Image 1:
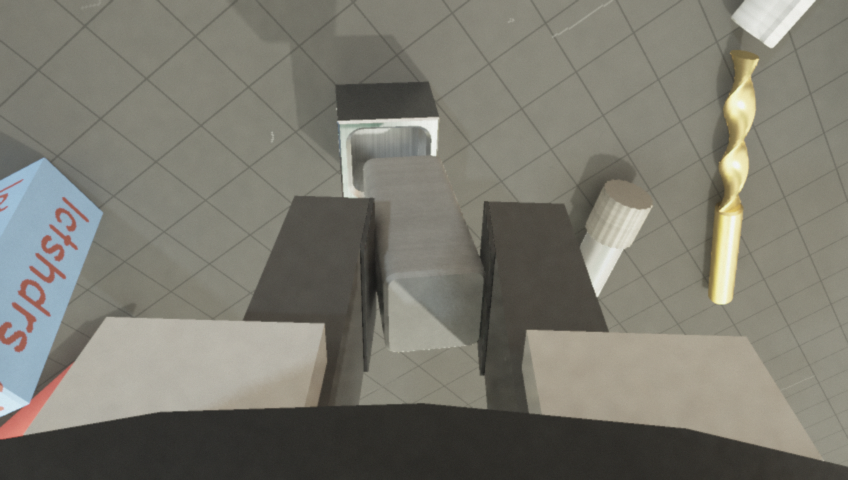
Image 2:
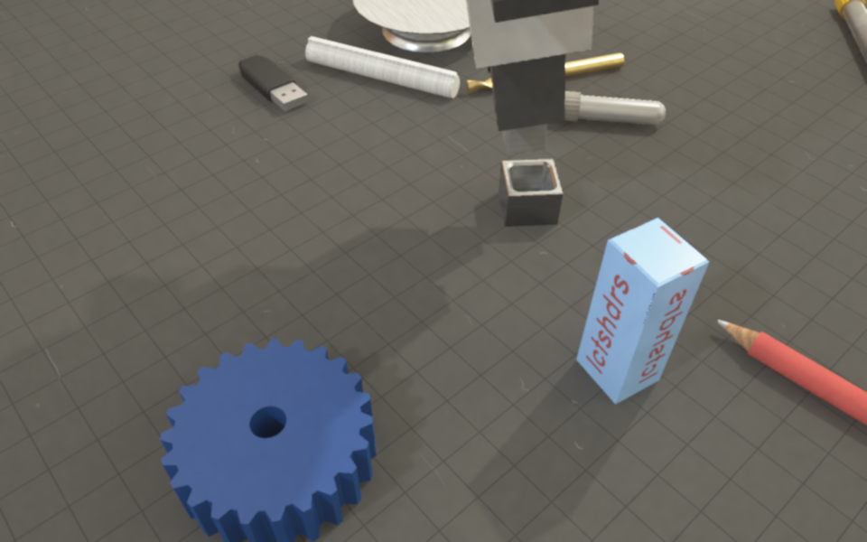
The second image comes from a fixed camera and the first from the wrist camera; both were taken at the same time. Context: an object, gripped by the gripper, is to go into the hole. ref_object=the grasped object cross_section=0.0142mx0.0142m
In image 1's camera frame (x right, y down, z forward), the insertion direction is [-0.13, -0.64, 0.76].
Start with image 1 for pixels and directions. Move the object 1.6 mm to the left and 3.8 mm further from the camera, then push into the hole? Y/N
No. Swing the object's rear end 2° to the left and 7° further from the camera, pivoting on its leading end. Then make that move, and push it straight in.
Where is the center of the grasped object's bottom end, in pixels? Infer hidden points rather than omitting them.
(402, 190)
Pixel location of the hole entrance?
(389, 163)
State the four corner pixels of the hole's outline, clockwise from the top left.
(350, 132), (427, 129), (425, 191), (353, 195)
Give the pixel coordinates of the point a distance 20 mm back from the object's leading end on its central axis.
(418, 251)
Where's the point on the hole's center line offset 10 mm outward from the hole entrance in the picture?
(394, 192)
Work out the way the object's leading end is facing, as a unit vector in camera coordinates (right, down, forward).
[-0.15, -0.54, 0.83]
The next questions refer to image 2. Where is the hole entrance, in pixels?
(531, 176)
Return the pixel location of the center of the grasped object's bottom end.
(524, 141)
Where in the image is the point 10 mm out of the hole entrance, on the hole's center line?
(534, 154)
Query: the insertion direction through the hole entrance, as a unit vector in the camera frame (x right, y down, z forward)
[-0.01, 0.68, 0.73]
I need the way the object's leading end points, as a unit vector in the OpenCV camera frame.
[0.12, 0.69, 0.72]
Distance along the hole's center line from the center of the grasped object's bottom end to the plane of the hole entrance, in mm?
15.2 mm
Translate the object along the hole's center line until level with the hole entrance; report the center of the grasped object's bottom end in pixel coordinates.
(520, 174)
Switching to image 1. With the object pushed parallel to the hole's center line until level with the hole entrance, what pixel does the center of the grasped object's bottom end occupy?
(394, 146)
